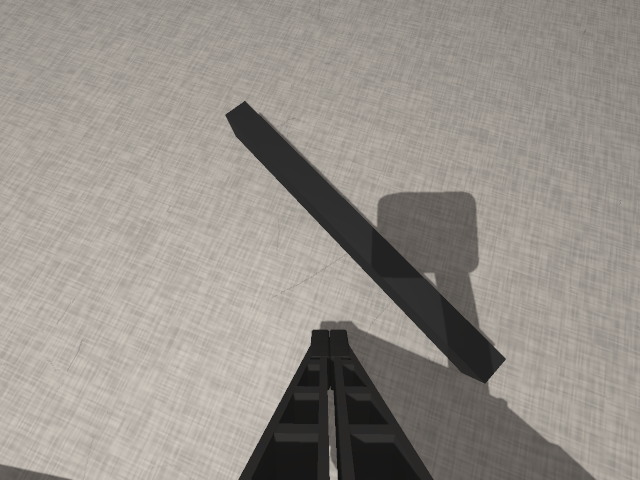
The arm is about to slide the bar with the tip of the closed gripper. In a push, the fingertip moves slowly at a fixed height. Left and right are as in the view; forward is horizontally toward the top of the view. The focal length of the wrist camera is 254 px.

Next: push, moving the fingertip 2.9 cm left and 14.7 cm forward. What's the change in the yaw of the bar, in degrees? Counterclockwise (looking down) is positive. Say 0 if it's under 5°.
-16
